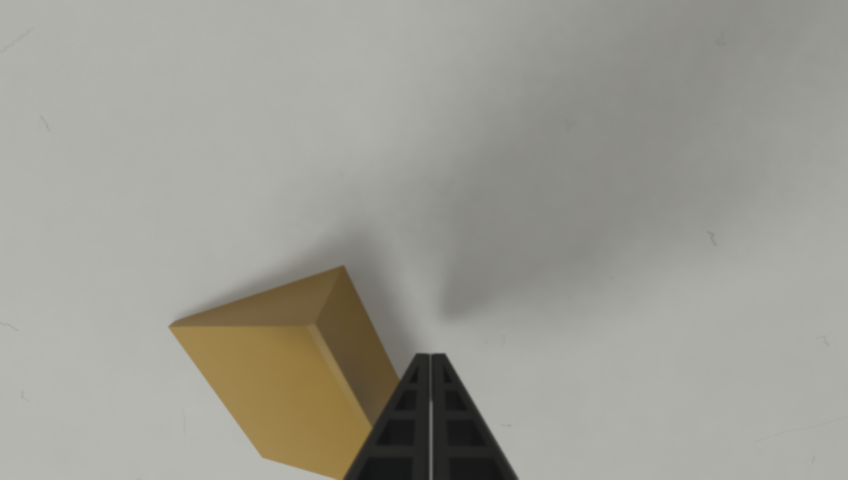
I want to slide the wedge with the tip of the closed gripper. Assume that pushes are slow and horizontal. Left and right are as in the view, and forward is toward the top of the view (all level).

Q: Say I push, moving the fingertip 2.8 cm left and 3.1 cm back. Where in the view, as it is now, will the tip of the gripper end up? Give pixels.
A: [333, 454]

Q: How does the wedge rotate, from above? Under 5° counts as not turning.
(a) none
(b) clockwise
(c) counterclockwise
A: b

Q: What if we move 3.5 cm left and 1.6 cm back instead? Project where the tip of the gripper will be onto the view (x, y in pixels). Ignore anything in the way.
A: [304, 414]

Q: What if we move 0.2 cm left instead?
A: [423, 369]
